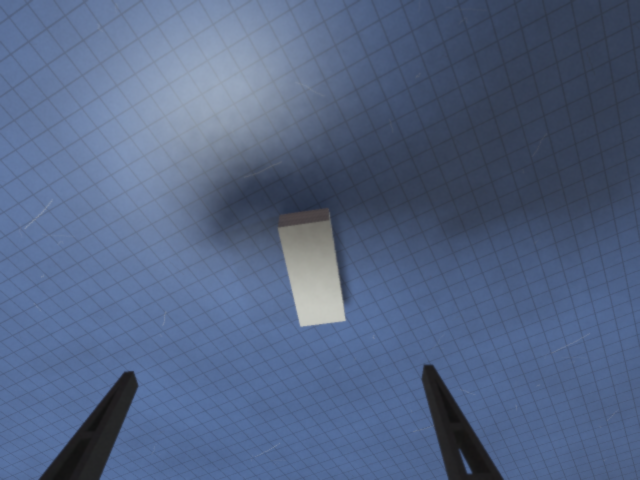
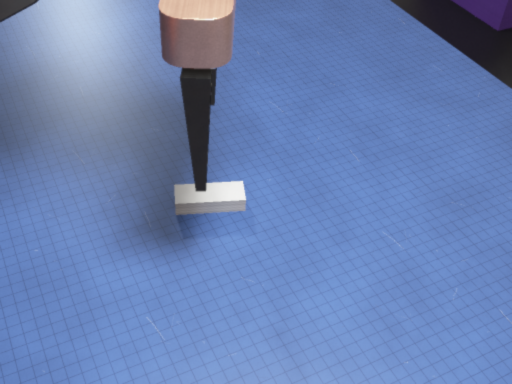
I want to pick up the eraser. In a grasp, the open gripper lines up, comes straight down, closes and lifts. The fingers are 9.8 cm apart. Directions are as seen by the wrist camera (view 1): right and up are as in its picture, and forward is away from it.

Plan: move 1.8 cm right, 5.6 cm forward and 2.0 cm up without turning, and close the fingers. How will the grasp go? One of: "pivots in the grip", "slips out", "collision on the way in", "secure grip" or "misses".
misses

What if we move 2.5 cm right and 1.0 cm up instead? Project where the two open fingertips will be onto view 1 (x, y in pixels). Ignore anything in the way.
[209, 348] and [495, 341]

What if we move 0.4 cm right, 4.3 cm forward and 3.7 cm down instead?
[187, 430] and [408, 425]
